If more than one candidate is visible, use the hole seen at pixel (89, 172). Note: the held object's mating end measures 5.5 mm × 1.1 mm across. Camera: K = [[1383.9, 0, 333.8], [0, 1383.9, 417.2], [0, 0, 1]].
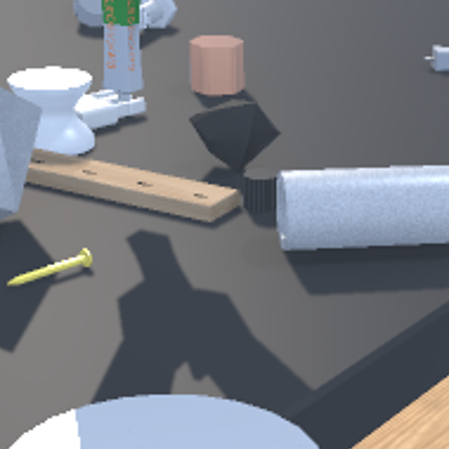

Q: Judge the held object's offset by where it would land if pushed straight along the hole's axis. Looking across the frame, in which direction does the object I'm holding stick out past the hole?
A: To the right.
